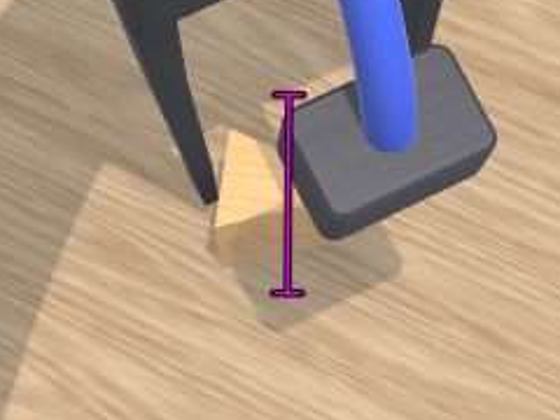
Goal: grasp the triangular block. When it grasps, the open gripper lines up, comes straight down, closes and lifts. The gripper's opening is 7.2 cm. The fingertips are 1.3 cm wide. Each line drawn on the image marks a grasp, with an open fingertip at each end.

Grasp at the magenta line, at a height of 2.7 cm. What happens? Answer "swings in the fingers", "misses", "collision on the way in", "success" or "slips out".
success
